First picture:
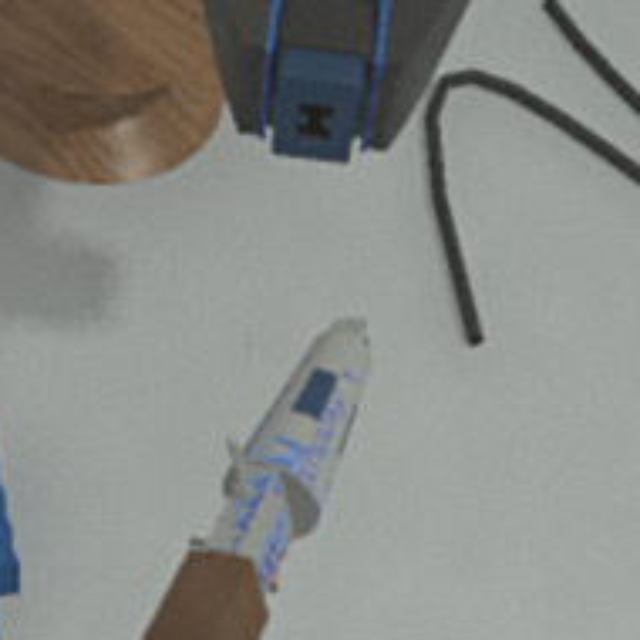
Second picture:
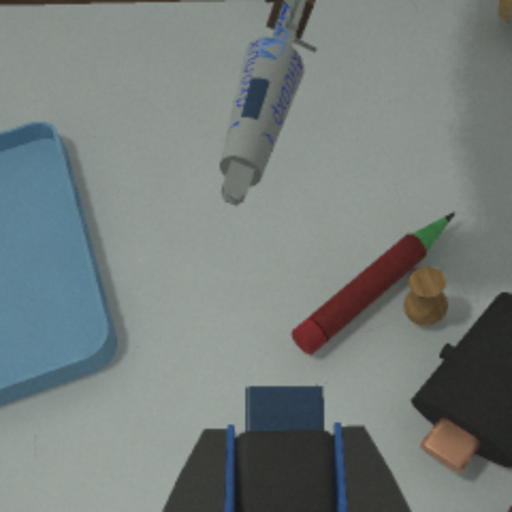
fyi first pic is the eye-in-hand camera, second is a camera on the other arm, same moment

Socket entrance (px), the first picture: (314, 121)
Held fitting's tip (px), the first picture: (357, 325)
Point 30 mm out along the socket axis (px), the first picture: (296, 251)
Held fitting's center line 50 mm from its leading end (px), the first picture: (216, 612)
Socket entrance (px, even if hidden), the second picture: (284, 398)
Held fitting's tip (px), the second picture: (231, 200)
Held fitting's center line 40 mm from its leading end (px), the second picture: (282, 37)
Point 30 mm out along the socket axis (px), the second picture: (282, 240)
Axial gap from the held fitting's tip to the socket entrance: 40.2 mm
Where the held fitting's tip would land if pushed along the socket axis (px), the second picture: (229, 404)
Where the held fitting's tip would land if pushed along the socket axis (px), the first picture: (373, 144)
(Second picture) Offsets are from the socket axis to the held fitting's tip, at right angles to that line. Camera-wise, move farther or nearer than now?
Nearer
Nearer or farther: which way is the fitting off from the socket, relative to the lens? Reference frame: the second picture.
Farther
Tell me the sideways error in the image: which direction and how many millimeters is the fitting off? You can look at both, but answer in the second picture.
Left, 9.3 mm
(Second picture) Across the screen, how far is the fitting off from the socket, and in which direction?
9.3 mm to the left
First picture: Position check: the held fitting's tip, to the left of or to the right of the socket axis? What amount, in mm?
Right, 9.3 mm
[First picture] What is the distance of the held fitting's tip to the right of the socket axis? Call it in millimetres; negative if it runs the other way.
9.3
